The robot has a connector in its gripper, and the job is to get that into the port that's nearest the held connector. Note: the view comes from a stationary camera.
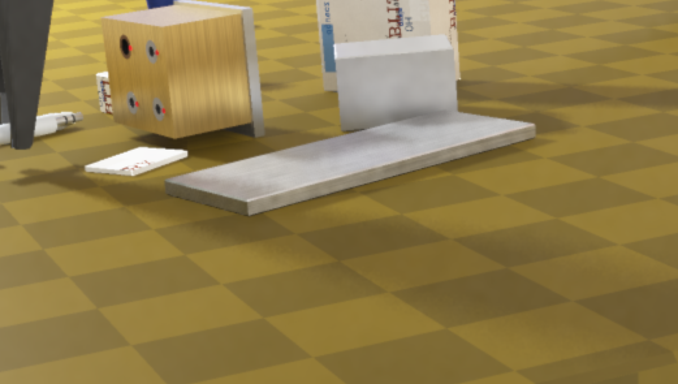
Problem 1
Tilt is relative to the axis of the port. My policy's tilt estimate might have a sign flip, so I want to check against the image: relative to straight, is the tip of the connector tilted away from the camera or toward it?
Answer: The tip is tilted away from the camera.
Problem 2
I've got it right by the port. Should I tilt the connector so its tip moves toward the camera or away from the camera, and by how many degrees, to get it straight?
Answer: Tip toward the camera, 7.9°
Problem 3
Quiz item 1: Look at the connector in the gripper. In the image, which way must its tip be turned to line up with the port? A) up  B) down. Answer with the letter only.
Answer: B
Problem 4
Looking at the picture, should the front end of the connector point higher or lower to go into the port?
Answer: lower
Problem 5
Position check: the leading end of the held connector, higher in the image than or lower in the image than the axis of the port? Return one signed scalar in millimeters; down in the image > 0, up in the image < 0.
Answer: 1.4
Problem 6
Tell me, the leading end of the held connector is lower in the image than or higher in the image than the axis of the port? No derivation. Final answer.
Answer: Lower
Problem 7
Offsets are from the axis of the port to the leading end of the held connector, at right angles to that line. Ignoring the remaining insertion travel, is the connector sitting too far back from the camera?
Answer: Yes.
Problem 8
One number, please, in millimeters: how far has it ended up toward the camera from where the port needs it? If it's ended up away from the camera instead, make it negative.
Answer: -2.1 mm
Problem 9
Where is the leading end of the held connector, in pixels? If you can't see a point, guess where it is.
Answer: x=81, y=116
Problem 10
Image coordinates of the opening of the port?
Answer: x=132, y=102
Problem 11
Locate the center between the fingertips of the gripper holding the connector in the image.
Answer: x=14, y=146
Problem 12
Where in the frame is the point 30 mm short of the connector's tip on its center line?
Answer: x=16, y=131
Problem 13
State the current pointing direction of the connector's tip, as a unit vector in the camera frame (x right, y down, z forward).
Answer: [0.74, -0.25, 0.62]
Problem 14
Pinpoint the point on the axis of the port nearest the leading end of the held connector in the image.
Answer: x=83, y=112
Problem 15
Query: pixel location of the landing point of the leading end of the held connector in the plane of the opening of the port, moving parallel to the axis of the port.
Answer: x=130, y=106
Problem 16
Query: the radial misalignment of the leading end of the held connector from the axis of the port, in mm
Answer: 2.5 mm
